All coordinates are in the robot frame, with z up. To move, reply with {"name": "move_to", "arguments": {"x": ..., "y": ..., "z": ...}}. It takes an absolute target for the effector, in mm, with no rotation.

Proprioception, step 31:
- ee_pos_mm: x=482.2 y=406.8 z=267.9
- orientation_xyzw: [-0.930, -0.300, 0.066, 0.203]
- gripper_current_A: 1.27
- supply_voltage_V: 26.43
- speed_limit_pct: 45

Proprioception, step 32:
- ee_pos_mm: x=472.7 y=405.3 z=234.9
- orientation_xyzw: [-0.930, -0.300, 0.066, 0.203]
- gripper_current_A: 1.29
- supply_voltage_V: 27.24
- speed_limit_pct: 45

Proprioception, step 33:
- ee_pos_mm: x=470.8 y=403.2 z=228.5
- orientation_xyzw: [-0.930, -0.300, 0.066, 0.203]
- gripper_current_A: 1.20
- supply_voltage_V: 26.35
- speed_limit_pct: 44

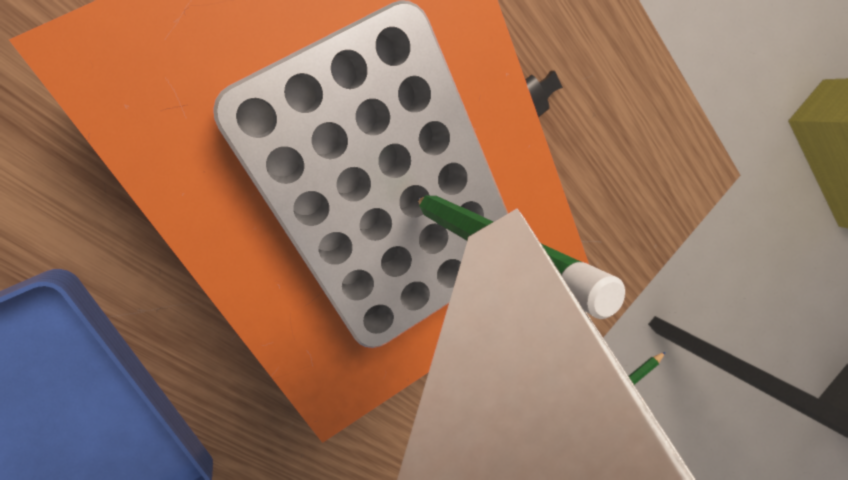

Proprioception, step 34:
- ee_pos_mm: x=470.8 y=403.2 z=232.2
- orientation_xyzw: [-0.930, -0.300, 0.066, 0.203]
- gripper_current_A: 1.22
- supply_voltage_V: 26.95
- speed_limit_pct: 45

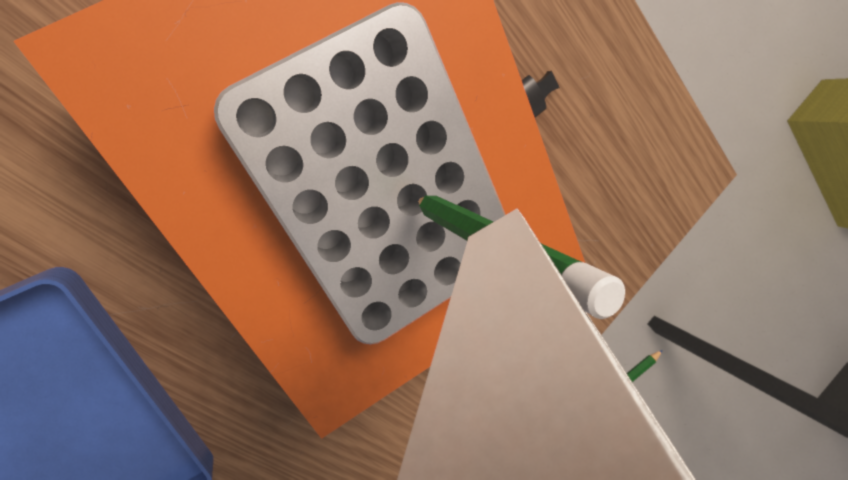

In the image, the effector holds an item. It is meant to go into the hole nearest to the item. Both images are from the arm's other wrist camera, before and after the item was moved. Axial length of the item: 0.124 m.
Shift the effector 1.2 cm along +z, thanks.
{"name": "move_to", "arguments": {"x": 470.8, "y": 403.2, "z": 244.2}}
